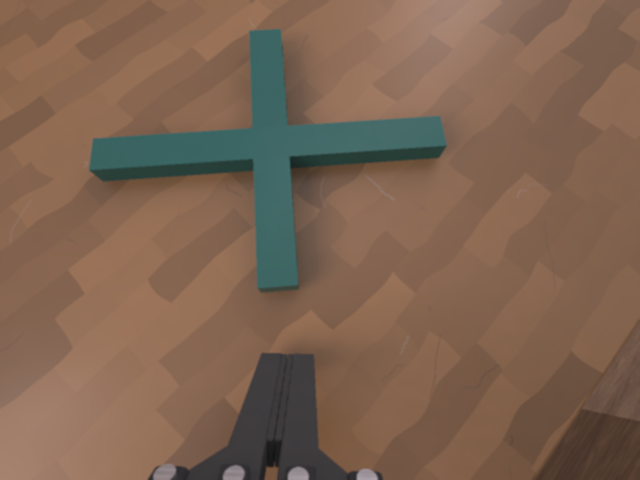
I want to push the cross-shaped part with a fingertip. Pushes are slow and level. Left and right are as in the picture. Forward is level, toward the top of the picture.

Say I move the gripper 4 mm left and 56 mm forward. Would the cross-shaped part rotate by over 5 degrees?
No

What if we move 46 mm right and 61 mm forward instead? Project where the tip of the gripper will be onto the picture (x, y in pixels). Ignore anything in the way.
(401, 209)

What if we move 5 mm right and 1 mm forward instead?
(302, 360)
